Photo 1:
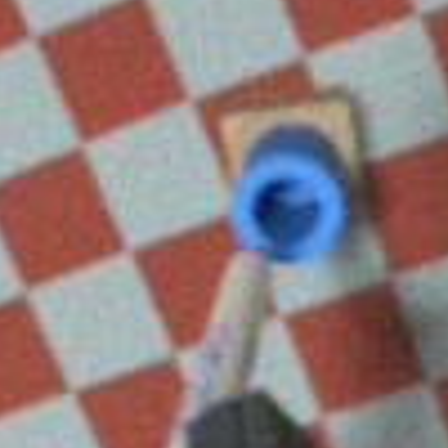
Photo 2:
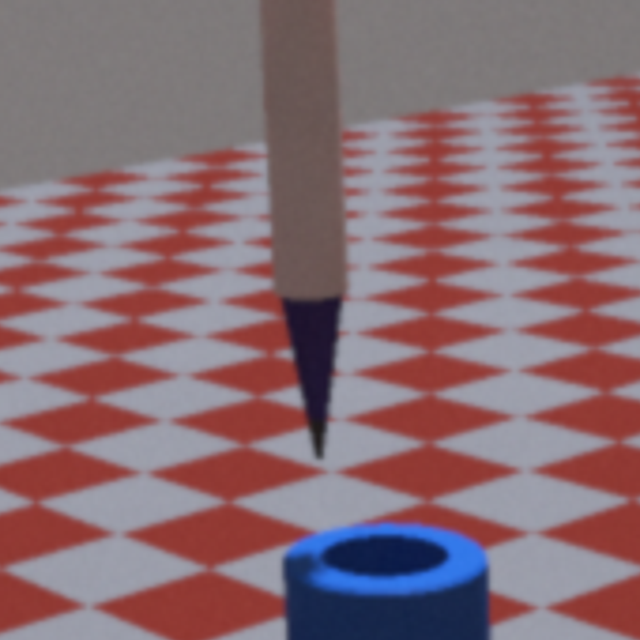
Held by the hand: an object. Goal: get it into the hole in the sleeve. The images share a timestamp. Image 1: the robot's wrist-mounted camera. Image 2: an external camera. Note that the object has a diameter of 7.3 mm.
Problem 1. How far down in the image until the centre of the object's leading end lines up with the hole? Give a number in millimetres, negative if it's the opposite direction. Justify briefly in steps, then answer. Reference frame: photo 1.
Leading end at (256, 247), hole at (286, 210)
Gap along the axis ≈ 9.0 mm
Pushed straight in, it lands at (259, 235)
Its miss has a component of 26.0 px down in the image
Scale that way ≈ 5.5 px/mm
Offset = 26.0 / 5.5 = 4.7 mm
So: -4.7
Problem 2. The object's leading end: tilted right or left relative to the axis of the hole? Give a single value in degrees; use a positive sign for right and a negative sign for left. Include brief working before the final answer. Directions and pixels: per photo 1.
Leading end at (256, 247)
50 mm back along its center line: (232, 338)
If it were straight, that would be at (233, 337)
The difference has a component of 0.8 px left
At about 7.4 px/mm, that's 0.8 / 7.4 = 0.1 mm
Its tail end leans asin(0.1 / 50) = 0° that way
So: 0
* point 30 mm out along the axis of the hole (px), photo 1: (278, 252)
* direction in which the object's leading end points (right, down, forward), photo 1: [0.15, -0.45, 0.88]
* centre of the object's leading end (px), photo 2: (319, 459)
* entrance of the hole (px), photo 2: (384, 555)
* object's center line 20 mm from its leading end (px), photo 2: (309, 259)
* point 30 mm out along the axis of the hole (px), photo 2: (372, 254)
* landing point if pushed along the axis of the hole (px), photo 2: (323, 547)
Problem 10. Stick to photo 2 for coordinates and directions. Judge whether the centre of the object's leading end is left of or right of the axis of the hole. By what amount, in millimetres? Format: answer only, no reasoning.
5.9 mm left
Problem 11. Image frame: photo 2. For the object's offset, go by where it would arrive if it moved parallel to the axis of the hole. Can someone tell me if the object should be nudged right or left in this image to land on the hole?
It should be nudged right.
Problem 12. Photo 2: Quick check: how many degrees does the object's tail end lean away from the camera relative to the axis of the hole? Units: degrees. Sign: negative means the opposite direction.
0
